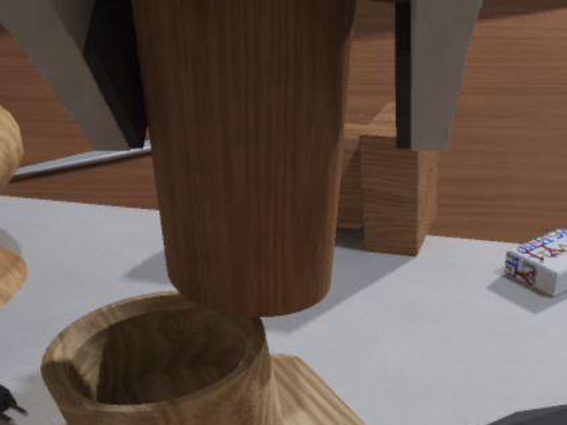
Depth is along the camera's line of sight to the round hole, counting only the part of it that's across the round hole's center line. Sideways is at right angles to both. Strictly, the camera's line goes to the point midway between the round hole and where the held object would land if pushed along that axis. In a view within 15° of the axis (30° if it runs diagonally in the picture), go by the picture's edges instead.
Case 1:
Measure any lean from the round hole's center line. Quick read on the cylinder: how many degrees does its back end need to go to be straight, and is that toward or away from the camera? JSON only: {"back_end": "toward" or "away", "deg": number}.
{"back_end": "away", "deg": 5}
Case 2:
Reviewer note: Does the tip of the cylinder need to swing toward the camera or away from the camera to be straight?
The tip needs to swing 5° toward the camera.
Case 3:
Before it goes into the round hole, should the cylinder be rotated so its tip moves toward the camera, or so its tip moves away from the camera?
It should be rotated so its tip moves toward the camera.
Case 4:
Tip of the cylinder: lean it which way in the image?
Right
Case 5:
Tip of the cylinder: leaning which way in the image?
Left
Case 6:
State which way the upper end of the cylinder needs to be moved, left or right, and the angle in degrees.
Left, 9 degrees
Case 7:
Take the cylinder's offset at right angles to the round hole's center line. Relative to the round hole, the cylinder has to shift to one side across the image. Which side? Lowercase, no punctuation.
left
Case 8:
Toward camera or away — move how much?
9.5 mm toward the camera.
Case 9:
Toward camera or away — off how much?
9.5 mm away from the camera.
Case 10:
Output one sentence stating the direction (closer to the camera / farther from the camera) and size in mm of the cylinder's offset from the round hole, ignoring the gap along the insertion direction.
The cylinder is 9.5 mm farther from the camera.
